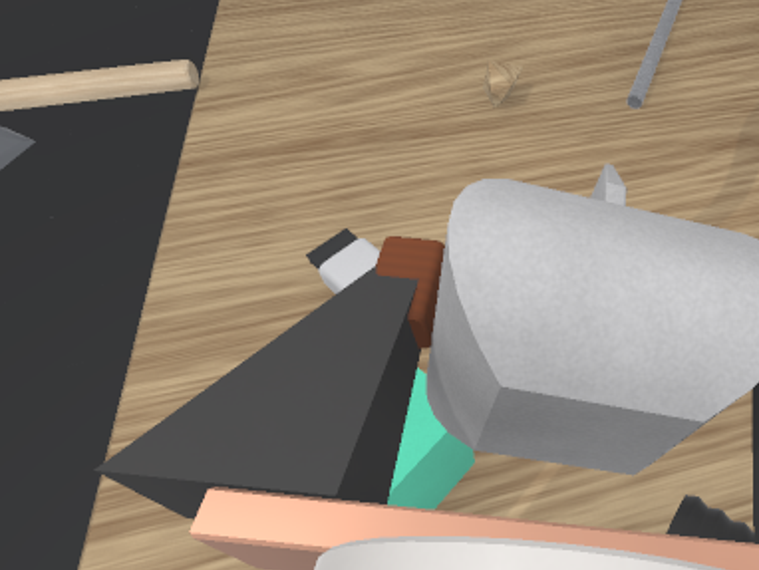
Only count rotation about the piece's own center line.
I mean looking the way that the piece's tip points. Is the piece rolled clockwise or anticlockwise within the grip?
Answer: Clockwise
